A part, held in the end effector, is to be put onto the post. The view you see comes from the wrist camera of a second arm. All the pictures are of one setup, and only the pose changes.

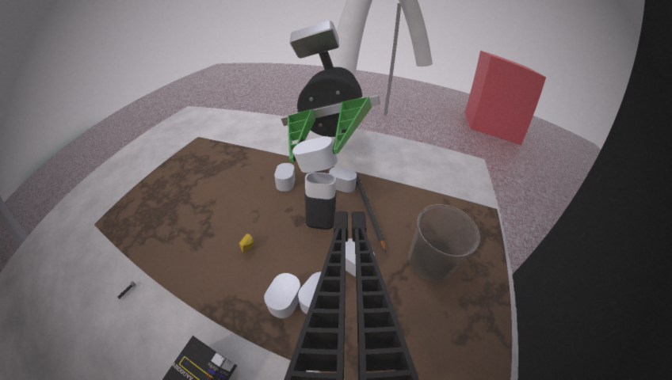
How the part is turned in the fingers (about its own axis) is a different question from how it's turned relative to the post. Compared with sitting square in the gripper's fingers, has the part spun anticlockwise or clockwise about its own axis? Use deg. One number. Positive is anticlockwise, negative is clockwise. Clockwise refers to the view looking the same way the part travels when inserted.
0.0
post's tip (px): (320, 178)
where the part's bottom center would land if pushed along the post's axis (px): (319, 179)
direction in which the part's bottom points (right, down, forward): [0.27, 0.75, 0.60]
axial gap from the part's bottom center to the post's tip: 18.1 mm

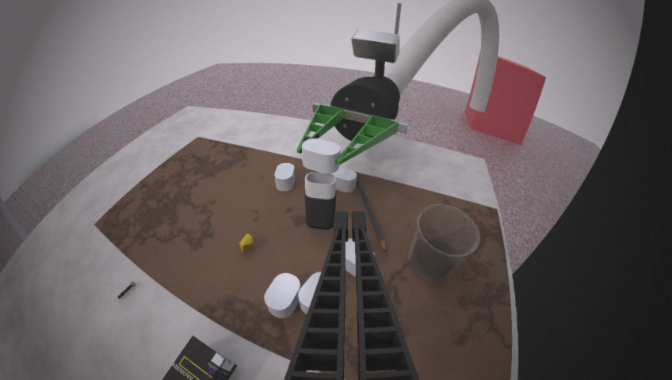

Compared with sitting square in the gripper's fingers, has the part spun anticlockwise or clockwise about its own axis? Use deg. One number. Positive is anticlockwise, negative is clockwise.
0.0
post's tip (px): (320, 178)
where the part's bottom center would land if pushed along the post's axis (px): (320, 174)
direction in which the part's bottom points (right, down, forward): [-0.05, 0.76, 0.65]
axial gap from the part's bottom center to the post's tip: 11.3 mm

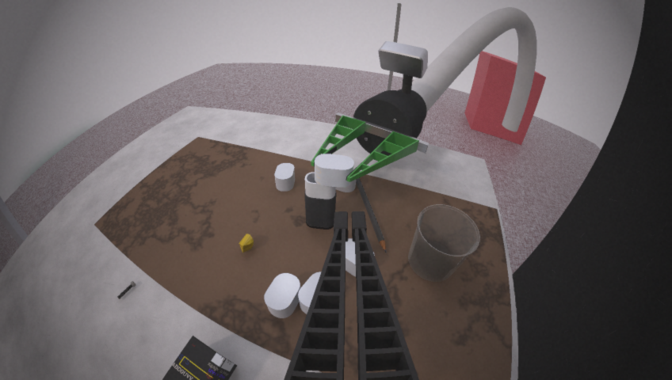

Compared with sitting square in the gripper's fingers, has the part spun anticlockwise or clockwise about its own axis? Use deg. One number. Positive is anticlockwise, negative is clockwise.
28.2
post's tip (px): (320, 178)
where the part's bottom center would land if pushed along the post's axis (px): (333, 179)
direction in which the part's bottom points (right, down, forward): [-0.05, 0.76, 0.65]
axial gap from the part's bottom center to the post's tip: 0.4 mm

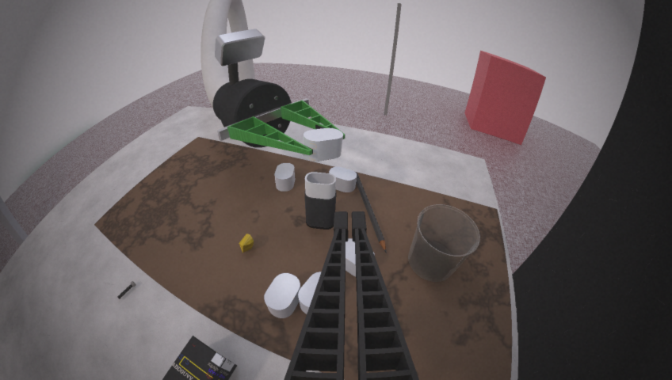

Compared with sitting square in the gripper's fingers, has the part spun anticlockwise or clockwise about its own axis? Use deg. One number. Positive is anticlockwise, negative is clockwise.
-20.4
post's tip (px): (320, 178)
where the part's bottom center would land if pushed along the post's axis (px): (322, 173)
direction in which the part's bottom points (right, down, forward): [-0.08, 0.78, 0.62]
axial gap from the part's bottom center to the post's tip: 23.1 mm

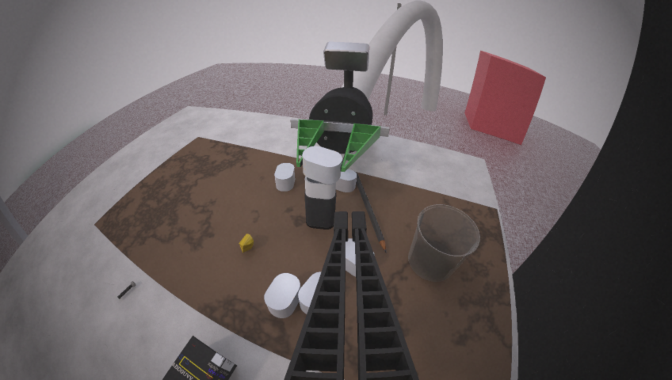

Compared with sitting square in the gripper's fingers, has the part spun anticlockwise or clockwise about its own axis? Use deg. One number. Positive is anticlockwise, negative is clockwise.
-13.6
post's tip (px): (320, 178)
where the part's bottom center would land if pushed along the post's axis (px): (321, 179)
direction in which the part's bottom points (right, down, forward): [-0.06, 0.69, 0.72]
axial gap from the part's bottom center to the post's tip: 7.6 mm
